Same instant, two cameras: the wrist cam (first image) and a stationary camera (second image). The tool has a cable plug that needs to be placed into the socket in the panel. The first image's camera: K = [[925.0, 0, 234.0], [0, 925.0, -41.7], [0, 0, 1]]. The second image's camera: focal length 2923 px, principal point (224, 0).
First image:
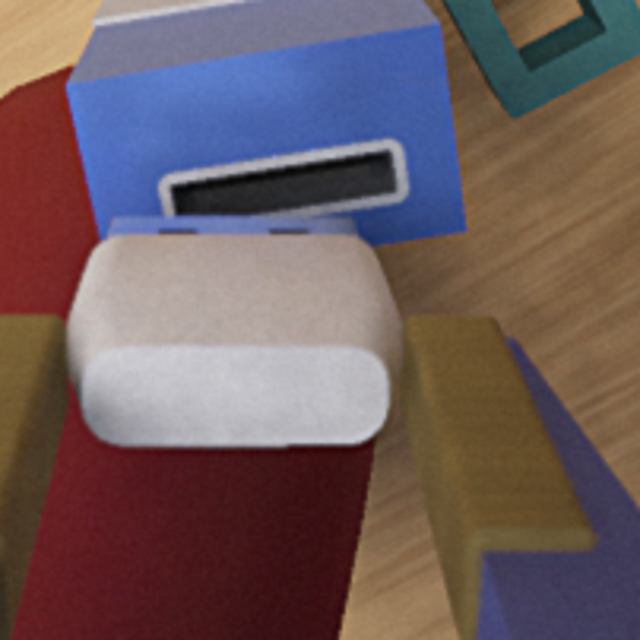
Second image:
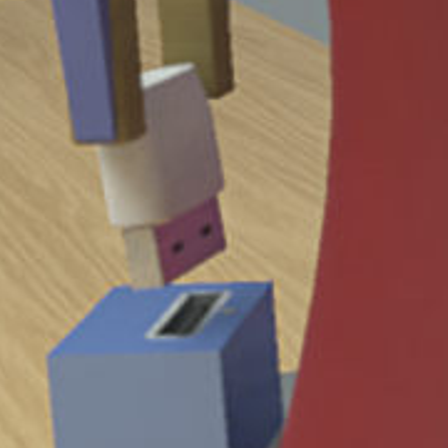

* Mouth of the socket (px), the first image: (283, 188)
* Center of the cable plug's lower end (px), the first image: (233, 239)
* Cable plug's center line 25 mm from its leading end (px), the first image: (235, 393)
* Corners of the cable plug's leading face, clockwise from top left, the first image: (112, 216), (353, 215), (352, 262), (113, 263)
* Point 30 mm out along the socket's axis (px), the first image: (305, 387)
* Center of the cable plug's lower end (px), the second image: (181, 269)
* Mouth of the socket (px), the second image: (189, 314)
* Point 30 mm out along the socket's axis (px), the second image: (170, 90)
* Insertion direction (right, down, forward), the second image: [0.08, 0.99, 0.13]
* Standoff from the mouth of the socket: 7.3 mm
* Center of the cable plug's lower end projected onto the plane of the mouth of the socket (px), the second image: (186, 324)
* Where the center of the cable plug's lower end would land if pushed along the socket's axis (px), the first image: (233, 202)
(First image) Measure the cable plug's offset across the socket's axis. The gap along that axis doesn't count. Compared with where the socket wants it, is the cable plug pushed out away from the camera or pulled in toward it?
Pushed out
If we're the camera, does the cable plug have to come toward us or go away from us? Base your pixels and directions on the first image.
toward us
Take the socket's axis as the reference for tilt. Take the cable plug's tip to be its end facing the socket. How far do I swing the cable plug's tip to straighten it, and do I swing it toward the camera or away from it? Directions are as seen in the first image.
6°, toward the camera
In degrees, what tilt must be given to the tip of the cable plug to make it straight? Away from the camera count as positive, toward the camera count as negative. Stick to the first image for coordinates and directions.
-6°
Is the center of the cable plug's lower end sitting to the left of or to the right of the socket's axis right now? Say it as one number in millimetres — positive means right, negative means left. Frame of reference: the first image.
-5.2
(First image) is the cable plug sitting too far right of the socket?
no
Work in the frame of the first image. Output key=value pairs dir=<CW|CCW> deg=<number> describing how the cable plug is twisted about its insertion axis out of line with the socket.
dir=CW deg=10
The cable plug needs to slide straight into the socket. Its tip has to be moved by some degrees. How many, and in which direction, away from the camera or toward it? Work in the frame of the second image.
3 degrees, away from the camera.
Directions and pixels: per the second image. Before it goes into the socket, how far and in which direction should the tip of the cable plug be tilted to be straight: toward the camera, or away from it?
3° away from the camera
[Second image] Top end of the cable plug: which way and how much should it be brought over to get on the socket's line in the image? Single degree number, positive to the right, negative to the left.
6°
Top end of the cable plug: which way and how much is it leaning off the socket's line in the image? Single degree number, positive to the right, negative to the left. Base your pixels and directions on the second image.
-6°
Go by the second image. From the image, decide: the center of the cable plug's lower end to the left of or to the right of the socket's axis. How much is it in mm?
Left, 0.6 mm
